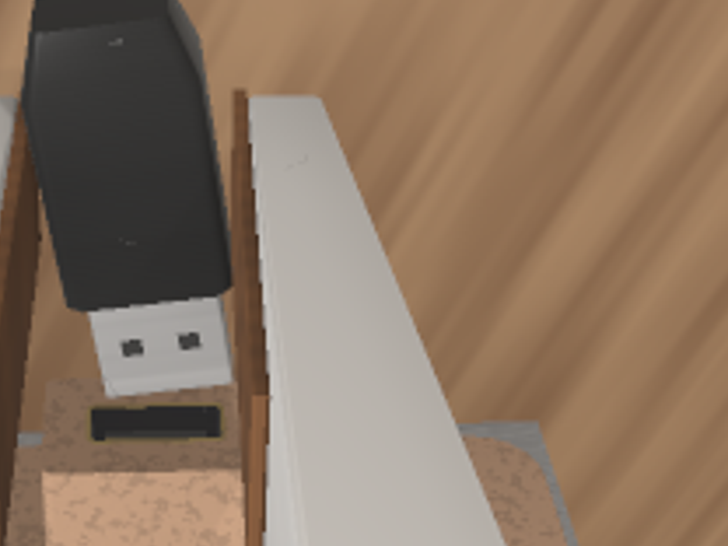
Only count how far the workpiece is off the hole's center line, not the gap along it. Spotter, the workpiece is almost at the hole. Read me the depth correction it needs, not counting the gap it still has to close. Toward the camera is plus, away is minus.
+1.9 mm

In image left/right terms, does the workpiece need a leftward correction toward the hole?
Yes

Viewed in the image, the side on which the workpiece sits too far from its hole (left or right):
Right

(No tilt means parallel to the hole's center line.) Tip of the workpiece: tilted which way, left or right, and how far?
8.4° to the right

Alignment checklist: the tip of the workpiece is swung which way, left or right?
right

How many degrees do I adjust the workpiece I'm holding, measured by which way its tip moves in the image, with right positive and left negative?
-8.4°
